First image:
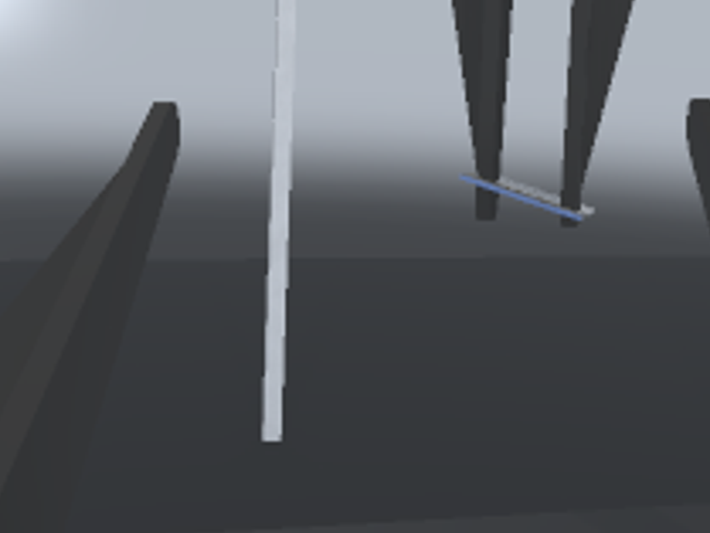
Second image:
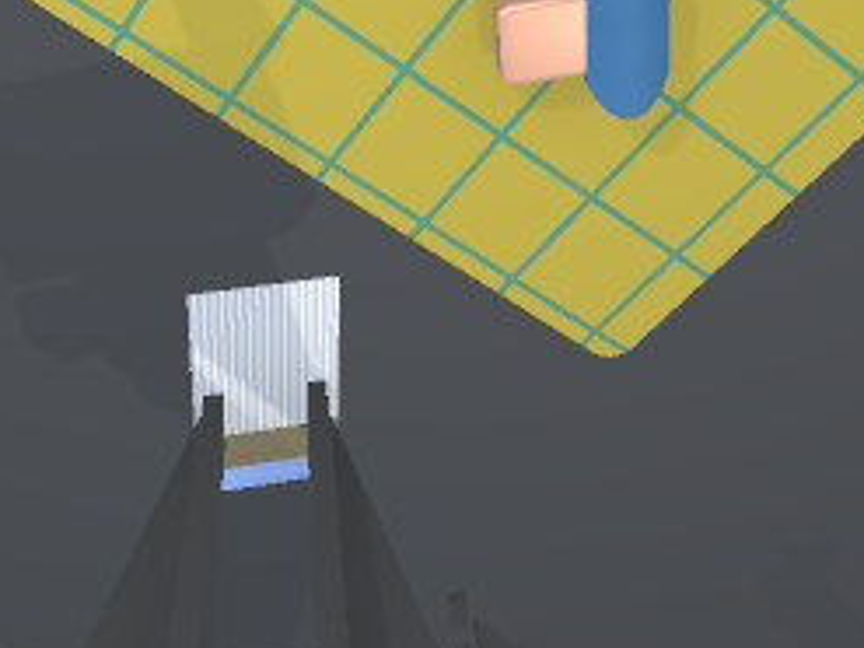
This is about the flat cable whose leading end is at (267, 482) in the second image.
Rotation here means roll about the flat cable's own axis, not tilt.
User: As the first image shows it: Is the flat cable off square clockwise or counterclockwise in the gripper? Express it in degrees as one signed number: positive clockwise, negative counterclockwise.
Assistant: 15
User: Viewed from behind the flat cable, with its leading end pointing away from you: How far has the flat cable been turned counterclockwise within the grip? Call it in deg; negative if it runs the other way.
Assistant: 15
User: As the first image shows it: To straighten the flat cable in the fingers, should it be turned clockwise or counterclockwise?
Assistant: Counterclockwise
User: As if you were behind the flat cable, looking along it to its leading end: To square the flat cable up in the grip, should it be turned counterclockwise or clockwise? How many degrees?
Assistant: Clockwise, 15 degrees
